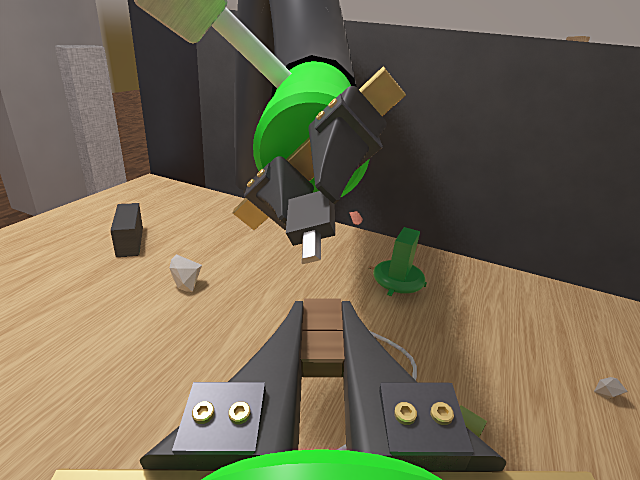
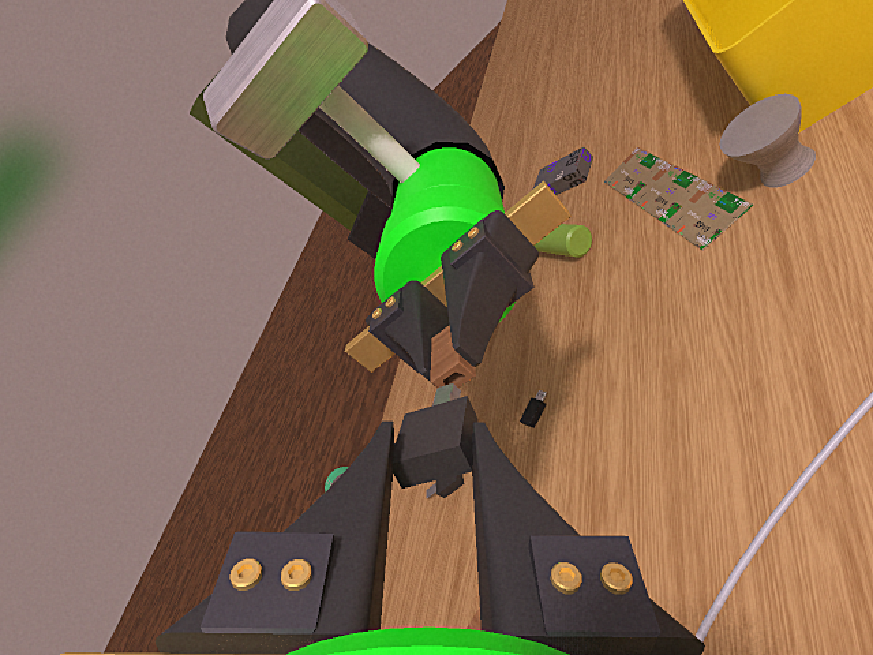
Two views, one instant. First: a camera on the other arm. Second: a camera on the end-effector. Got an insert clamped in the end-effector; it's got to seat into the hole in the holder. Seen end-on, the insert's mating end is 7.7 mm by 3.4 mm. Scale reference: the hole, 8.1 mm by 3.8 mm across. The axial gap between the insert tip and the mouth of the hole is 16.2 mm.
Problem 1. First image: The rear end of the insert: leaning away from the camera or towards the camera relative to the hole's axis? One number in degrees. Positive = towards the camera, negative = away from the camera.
+10

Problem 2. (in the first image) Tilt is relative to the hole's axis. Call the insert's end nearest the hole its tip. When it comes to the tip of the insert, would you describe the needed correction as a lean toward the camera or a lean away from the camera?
Toward

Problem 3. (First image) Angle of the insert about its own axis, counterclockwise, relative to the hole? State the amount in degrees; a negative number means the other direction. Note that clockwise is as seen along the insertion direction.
-19

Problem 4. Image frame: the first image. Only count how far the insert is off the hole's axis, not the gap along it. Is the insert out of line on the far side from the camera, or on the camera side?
On the camera side, 8 mm.

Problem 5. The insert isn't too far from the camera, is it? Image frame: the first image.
No, it isn't.

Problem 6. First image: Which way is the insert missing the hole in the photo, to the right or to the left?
It's missing it to the left.

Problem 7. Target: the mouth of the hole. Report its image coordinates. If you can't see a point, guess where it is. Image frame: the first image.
(322, 306)

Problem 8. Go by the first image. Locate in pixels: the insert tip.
(309, 259)

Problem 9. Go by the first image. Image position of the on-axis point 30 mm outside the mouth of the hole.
(322, 254)

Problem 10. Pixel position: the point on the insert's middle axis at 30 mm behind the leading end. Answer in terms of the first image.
(311, 207)

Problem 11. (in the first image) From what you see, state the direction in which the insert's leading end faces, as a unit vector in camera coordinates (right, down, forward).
[0.00, 0.71, -0.71]

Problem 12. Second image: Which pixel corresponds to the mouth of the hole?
(452, 379)

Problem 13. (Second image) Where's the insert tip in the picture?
(447, 389)

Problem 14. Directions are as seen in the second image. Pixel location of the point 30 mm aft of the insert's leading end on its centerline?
(432, 455)

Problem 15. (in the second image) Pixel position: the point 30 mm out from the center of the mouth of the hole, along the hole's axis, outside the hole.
(454, 447)

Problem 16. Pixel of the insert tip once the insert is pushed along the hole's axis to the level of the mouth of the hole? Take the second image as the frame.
(447, 357)

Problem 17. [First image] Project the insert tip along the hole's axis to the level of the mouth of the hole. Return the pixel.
(308, 289)
